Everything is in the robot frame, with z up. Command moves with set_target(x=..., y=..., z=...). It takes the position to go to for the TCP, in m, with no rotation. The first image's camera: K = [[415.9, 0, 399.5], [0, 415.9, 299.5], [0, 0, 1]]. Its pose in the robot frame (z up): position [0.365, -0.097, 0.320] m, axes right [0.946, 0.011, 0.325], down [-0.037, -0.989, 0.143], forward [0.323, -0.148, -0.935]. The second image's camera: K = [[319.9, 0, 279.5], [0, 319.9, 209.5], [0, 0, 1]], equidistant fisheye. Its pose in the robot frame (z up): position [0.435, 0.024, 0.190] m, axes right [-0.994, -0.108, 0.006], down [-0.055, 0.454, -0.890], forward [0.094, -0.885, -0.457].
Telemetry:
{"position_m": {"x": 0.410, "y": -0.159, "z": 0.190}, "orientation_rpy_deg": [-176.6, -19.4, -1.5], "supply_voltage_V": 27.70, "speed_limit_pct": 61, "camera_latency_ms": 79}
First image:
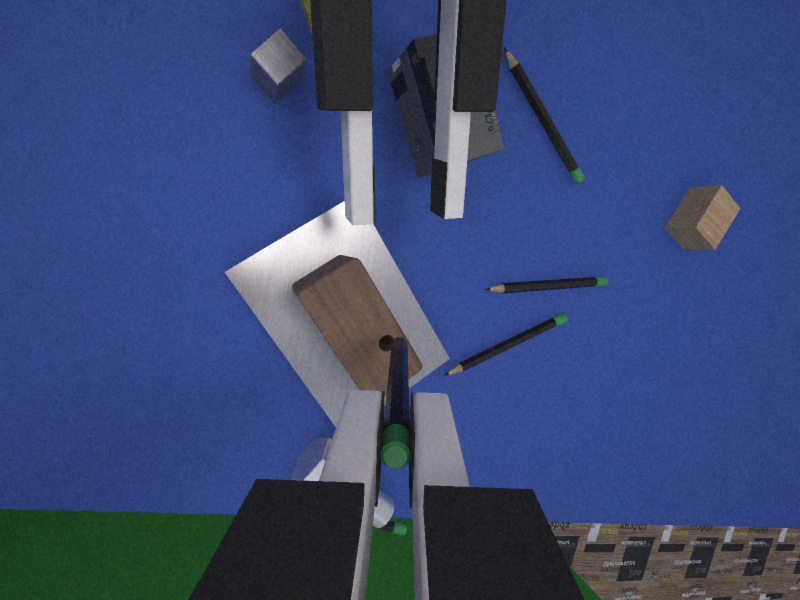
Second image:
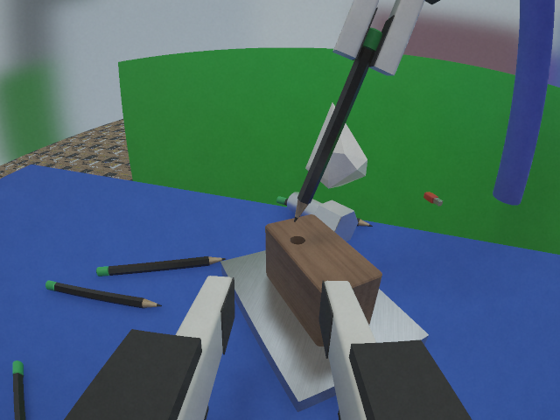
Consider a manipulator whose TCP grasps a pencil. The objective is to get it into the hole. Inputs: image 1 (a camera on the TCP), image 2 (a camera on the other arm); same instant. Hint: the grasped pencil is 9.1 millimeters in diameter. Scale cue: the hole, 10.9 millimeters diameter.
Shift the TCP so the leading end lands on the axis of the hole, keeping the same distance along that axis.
set_target(x=0.408, y=-0.168, z=0.190)
